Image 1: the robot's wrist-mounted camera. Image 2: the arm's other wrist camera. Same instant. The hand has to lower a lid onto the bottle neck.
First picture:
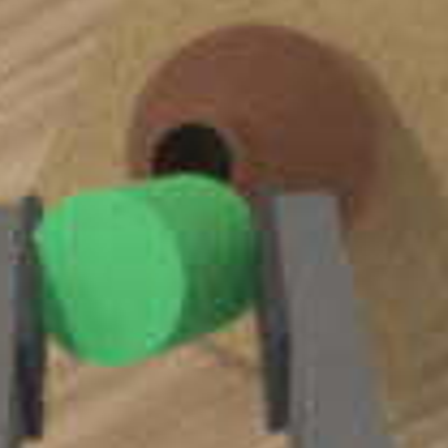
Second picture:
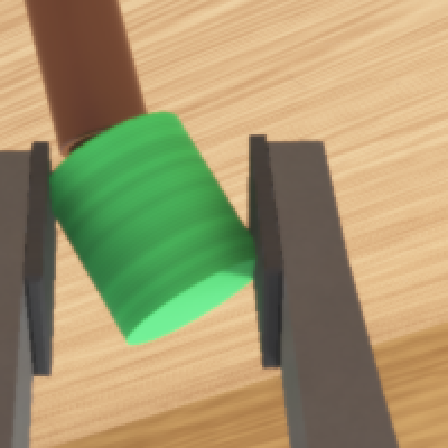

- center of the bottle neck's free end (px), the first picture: (192, 164)
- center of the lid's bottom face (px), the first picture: (191, 255)
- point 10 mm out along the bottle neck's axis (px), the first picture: (174, 168)
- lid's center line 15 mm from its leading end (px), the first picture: (116, 275)
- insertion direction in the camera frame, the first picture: [0.20, -0.04, 0.98]
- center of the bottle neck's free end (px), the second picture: (106, 143)
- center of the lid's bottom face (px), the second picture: (109, 154)
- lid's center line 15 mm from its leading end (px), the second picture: (184, 281)
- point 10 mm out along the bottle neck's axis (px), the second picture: (127, 232)
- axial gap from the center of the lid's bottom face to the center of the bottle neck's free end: 4 mm
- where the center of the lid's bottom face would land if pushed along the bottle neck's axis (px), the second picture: (100, 118)
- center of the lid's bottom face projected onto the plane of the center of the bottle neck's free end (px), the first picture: (198, 251)

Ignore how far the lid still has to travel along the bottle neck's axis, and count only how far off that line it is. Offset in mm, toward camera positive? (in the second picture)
9 mm

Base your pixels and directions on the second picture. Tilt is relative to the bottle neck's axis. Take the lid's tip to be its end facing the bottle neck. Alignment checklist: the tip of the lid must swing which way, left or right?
right

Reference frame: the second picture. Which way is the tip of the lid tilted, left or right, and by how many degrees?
Left, 16.3 degrees

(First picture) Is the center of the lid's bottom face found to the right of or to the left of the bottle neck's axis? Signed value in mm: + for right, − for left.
1

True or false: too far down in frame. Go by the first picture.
True

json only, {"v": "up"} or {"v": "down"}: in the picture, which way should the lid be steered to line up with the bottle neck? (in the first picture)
{"v": "up"}
